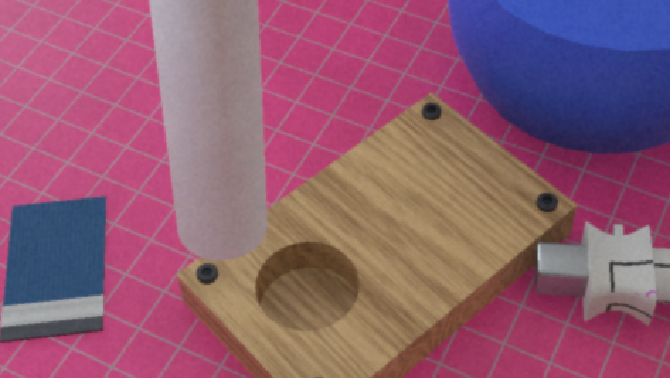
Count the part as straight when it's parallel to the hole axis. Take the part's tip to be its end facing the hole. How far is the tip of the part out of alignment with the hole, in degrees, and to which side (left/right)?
3 degrees, left
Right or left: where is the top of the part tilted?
right
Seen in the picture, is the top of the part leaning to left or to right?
right
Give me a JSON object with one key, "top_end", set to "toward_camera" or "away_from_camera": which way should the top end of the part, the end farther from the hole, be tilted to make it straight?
{"top_end": "toward_camera"}
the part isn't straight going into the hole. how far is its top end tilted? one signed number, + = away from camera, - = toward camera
+5°
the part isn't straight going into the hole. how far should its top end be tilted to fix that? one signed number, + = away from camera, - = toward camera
-5°
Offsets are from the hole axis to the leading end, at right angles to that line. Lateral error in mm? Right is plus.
-17.8 mm
